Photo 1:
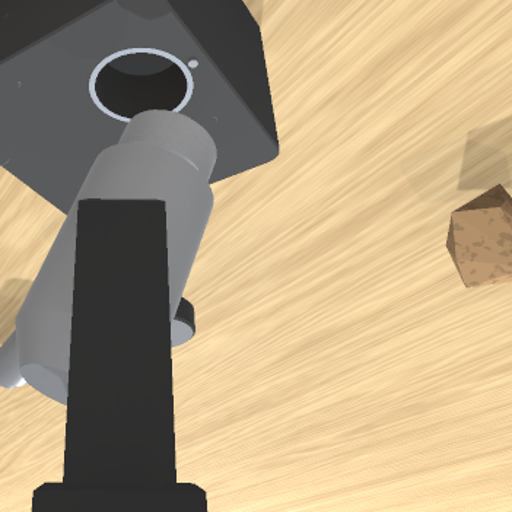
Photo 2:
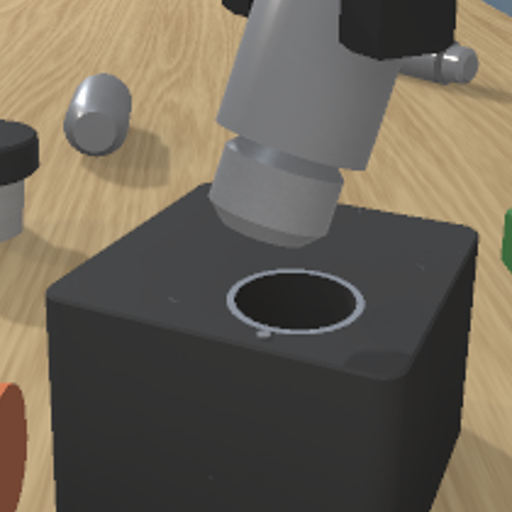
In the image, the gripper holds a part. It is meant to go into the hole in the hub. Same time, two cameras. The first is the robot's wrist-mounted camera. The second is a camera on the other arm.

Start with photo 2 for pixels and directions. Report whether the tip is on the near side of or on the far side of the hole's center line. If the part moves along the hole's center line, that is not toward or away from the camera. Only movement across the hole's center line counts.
near side

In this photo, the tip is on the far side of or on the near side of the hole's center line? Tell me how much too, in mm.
near side, 4 mm

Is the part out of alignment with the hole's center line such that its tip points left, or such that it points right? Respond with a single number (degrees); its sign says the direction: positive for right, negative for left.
-16

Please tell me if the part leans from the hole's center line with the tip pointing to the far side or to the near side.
near side

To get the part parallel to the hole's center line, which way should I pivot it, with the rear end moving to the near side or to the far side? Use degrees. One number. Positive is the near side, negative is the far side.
11

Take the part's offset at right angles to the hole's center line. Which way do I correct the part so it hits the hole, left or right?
right

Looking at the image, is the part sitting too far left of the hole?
Yes
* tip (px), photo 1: (174, 135)
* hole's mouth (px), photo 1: (141, 87)
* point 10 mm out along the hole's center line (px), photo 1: (141, 123)
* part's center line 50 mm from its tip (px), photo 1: (79, 358)
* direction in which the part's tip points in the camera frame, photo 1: [0.34, -0.76, 0.55]
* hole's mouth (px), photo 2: (295, 299)
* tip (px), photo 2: (262, 231)
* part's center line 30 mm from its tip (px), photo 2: (324, 42)
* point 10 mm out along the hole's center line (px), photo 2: (297, 242)
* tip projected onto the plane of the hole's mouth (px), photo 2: (260, 310)
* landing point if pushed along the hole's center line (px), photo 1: (172, 87)

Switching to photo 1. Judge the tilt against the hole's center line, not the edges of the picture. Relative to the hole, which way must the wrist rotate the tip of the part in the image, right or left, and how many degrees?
Left, 19 degrees

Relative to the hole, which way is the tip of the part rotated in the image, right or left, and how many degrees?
Right, 19 degrees
